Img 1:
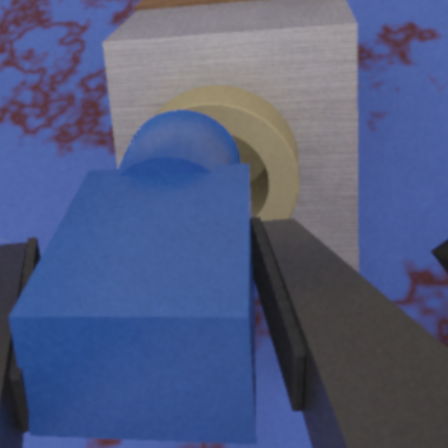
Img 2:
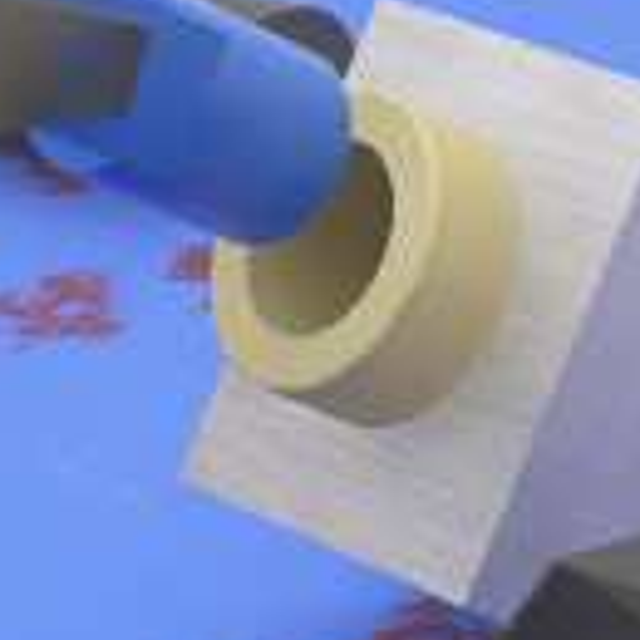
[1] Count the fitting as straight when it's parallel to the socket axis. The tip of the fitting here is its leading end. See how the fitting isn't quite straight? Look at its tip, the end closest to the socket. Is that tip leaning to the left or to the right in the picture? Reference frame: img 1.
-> Left
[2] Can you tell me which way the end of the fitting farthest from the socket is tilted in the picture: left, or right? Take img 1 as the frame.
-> Right
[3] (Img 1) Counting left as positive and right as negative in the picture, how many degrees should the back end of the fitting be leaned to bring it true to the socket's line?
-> 2.4°
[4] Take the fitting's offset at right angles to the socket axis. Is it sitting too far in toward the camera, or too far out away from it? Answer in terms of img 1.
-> Too far in toward the camera
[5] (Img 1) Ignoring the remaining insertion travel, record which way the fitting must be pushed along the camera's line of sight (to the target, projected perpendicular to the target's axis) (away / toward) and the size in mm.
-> Away, 5 mm
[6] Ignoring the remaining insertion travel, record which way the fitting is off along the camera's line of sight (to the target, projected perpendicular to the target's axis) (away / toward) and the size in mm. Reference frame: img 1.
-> Toward, 5 mm
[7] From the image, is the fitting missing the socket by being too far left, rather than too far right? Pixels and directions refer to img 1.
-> Yes
